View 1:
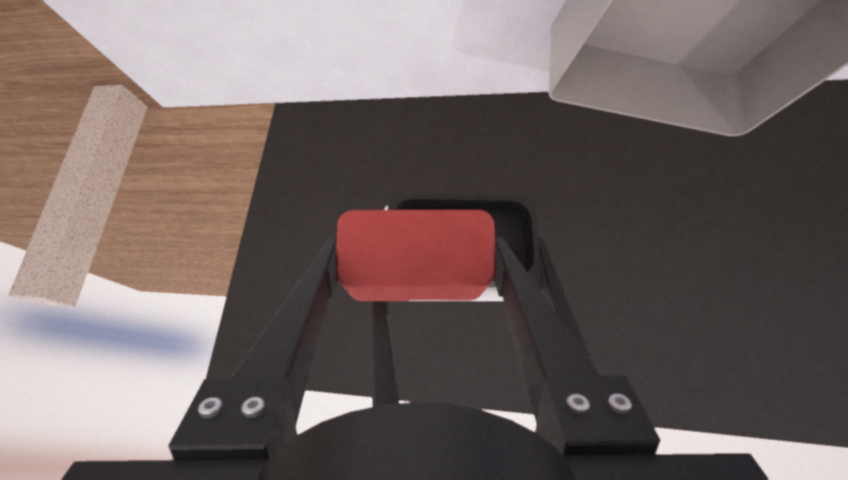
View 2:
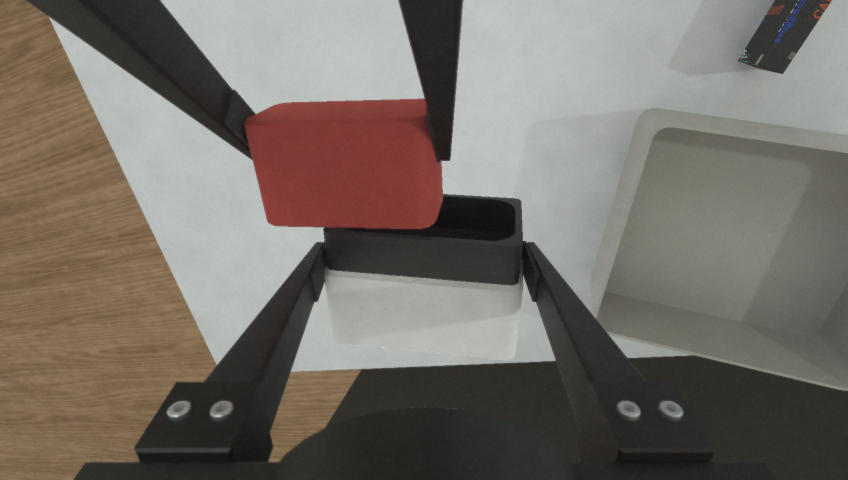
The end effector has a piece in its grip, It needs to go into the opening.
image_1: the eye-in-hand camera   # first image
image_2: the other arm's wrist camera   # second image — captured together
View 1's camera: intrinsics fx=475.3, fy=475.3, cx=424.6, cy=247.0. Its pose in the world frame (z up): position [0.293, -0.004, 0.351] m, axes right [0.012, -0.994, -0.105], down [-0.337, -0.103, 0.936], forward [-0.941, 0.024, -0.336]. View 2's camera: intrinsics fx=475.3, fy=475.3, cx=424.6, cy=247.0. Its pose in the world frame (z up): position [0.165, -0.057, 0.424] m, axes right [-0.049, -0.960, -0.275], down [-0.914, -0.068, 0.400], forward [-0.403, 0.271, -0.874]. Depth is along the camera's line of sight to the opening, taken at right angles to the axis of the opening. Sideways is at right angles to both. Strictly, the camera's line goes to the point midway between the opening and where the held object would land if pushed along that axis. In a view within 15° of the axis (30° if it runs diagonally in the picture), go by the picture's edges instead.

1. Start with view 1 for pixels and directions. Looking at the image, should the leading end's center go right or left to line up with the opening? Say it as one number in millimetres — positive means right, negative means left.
13

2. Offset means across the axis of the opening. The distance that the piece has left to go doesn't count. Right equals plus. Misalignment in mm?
-13 mm

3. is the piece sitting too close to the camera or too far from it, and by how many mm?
too close to the camera, 21 mm

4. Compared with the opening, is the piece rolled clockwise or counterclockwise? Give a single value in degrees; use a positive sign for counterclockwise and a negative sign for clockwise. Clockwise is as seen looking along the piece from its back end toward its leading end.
0

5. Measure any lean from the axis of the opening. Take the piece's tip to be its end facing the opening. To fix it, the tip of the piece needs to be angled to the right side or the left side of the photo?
It needs to be angled to the left side.

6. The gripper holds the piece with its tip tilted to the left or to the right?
The tip is tilted to the right.
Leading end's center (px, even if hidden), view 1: (416, 267)
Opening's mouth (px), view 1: (463, 236)
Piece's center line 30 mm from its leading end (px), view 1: (416, 247)
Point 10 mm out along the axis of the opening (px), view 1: (467, 229)
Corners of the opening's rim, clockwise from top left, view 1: (392, 198), (530, 201), (535, 275), (392, 274)
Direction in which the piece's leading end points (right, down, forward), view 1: [-0.02, 0.26, 0.96]
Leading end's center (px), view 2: (357, 210)
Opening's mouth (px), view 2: (428, 214)
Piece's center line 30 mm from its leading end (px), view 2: (344, 112)
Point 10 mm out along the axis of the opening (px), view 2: (428, 186)
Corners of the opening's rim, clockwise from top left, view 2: (358, 191), (515, 200), (515, 242), (329, 229)
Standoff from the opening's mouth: 6 mm
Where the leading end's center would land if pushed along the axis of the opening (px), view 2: (359, 229)
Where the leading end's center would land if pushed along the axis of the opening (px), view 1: (415, 271)

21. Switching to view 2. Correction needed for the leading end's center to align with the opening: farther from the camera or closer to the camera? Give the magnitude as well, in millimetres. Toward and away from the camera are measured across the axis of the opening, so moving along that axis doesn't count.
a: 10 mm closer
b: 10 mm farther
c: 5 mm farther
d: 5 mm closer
b

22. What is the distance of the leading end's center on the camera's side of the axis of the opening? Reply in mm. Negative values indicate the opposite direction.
10

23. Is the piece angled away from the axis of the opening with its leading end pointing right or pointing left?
Right
